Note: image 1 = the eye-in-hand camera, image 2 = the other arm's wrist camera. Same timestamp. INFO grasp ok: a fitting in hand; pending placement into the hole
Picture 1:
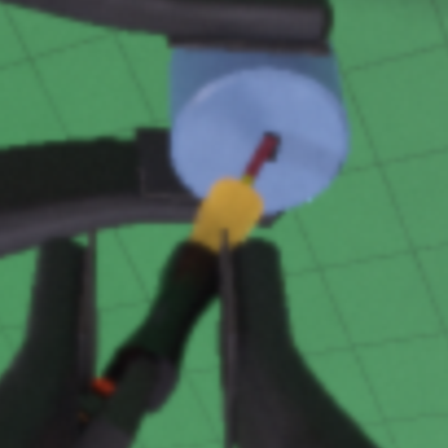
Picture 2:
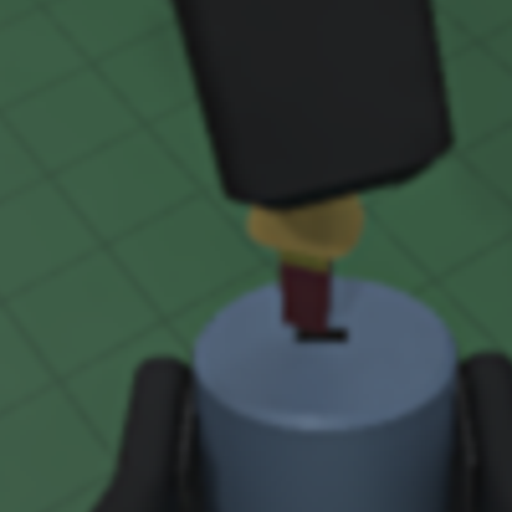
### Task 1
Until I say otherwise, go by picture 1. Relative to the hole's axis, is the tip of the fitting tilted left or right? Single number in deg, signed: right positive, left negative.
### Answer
20
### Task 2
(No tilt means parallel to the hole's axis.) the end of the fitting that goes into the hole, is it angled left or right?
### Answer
right
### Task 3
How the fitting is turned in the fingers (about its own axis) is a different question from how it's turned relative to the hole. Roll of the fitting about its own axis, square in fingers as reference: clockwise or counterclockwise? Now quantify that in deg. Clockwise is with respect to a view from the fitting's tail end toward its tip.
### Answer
Hard to tell from this view: somewhere between 49° clockwise and 16° clockwise. A closer look or another angle would help.
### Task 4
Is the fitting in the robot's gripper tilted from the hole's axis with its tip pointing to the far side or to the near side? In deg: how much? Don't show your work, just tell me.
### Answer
5° to the far side
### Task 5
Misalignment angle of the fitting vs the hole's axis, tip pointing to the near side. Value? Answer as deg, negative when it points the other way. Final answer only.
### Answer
-5
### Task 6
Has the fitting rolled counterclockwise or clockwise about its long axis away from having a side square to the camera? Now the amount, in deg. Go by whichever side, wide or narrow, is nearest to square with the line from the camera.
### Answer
Hard to tell from this view: probably between 10° clockwise and 31° counterclockwise. A closer look or another angle would help.
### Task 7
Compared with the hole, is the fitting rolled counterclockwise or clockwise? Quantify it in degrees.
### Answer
Unclear from this view: probably between 27° clockwise and 5° counterclockwise. I'd look again from closer, or from another side.
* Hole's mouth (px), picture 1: [270, 147]
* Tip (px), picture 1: [263, 148]
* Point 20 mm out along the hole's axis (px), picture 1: [283, 260]
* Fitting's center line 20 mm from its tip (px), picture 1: [208, 250]
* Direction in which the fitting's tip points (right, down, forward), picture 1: [0.37, -0.58, 0.72]
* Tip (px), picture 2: [306, 322]
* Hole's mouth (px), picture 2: [322, 334]
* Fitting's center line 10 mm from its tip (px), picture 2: [305, 243]
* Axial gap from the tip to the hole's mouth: 2.0 mm
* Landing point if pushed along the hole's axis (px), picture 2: [306, 342]
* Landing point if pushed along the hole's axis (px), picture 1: [262, 138]
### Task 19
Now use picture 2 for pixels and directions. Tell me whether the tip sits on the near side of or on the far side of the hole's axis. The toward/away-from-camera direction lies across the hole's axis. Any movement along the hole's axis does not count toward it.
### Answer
Near side
